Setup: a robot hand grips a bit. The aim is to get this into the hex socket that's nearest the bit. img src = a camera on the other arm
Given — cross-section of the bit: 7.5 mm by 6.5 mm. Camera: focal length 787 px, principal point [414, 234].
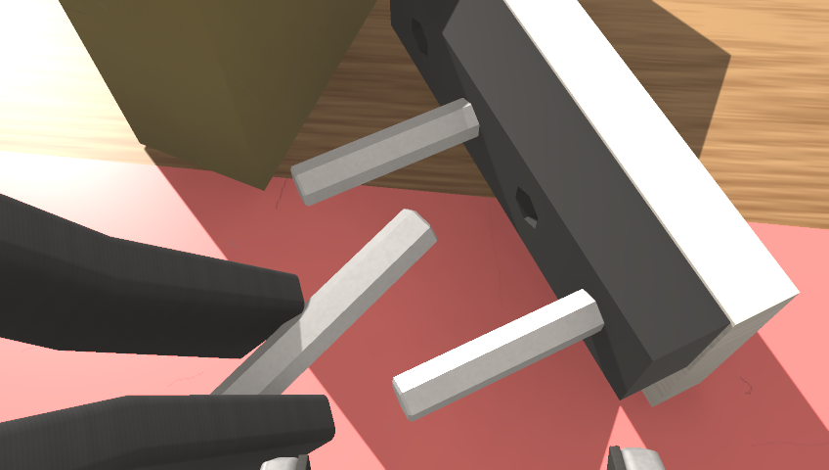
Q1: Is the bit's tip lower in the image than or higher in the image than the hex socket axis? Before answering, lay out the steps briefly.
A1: Tip at [422, 222], hex socket at [526, 207]
Gap along the axis ≈ 19.2 mm
Pushed straight in, it lands at [526, 177]
Its miss has a component of 27.0 px up in the image
Scale that way ≈ 5.94 px/mm
Offset = 27.0 / 5.94 = 4.5 mm
Final answer: higher

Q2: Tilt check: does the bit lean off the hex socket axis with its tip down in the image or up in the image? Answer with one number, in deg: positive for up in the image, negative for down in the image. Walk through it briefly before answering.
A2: Tip at [422, 222]
30 mm back along its center line: [284, 356]
If it were straight, that would be at [245, 299]
The difference has a component of 68.1 px down in the image
At about 6.56 px/mm, that's 68.1 / 6.56 = 10.4 mm
Its back end leans asin(10.4 / 30) = 20° that way, so its tip points up in the image
Final answer: 20

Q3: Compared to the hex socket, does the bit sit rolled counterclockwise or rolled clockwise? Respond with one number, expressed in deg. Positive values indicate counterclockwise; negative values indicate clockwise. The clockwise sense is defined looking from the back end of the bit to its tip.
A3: 19

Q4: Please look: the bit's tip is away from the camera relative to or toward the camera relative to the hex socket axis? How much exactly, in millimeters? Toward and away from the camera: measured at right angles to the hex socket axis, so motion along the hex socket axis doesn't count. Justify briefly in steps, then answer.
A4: Tip at [422, 222], hex socket at [526, 207]
Gap along the axis ≈ 19.2 mm
Pushed straight in, it lands at [526, 177]
Its miss has a component of 12.0 px toward the camera
Scale that way ≈ 2.02 px/mm
Offset = 12.0 / 2.02 = 5.9 mm
Final answer: toward, 5.9 mm

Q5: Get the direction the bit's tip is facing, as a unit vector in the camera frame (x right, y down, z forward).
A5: [0.70, -0.68, 0.20]

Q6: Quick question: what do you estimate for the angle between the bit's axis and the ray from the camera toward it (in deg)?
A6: 77 degrees

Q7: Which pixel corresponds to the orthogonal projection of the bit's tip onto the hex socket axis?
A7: [426, 251]
